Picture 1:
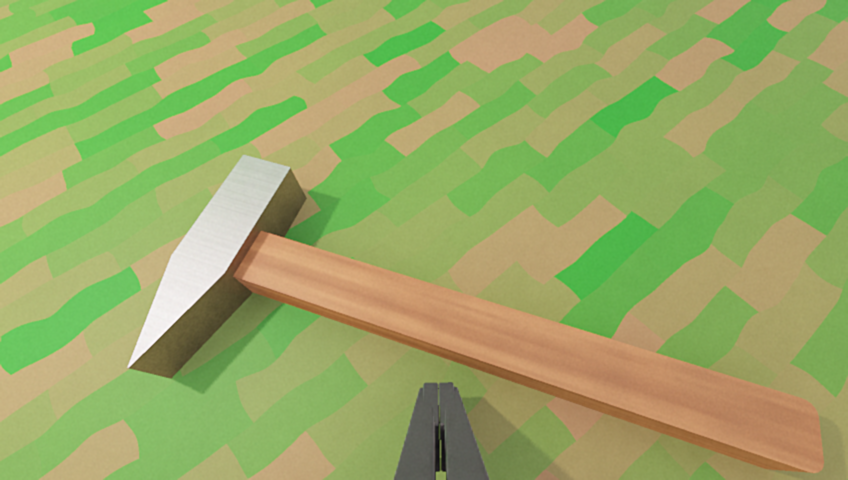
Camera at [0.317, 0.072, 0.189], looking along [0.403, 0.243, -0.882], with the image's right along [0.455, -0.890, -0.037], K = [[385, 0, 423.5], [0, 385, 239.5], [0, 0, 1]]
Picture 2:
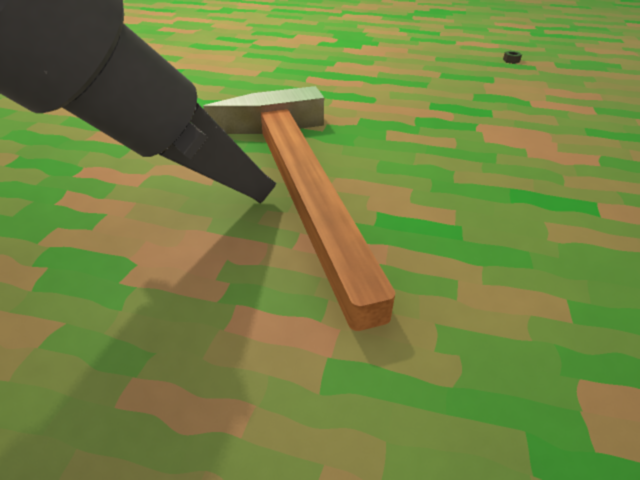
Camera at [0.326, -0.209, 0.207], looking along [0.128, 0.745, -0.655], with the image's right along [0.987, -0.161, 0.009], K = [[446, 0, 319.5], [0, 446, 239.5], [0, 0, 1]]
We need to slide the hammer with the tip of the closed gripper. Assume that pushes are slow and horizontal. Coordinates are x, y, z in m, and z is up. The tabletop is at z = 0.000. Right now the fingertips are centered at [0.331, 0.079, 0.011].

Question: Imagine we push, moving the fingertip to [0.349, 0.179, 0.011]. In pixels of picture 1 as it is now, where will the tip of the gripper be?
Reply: [278, 273]

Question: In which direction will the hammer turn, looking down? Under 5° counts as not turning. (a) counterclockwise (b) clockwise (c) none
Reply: a
